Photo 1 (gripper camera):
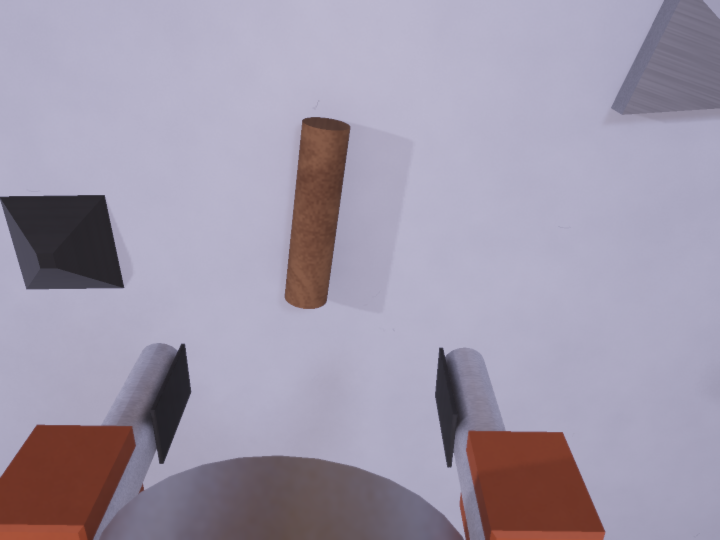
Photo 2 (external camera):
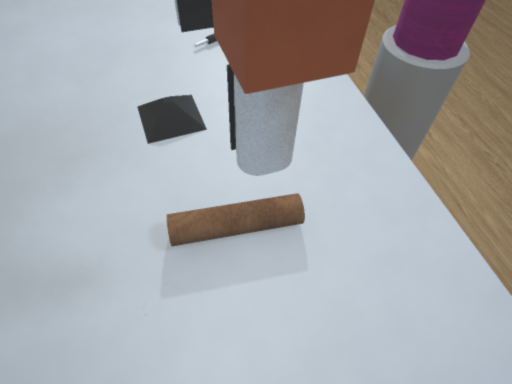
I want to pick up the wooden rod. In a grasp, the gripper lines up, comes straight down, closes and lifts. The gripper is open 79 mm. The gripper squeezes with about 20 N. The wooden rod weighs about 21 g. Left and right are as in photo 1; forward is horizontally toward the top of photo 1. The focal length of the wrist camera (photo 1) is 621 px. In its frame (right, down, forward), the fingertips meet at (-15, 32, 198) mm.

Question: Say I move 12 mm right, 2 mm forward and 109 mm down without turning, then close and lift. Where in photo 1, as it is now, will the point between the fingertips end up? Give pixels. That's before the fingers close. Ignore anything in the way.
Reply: (354, 230)

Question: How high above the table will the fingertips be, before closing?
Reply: 21 mm

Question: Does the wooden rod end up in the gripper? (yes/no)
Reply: no

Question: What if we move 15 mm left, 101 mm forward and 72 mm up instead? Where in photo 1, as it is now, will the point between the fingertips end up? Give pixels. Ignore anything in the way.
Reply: (147, 87)

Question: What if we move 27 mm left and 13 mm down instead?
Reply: (234, 347)
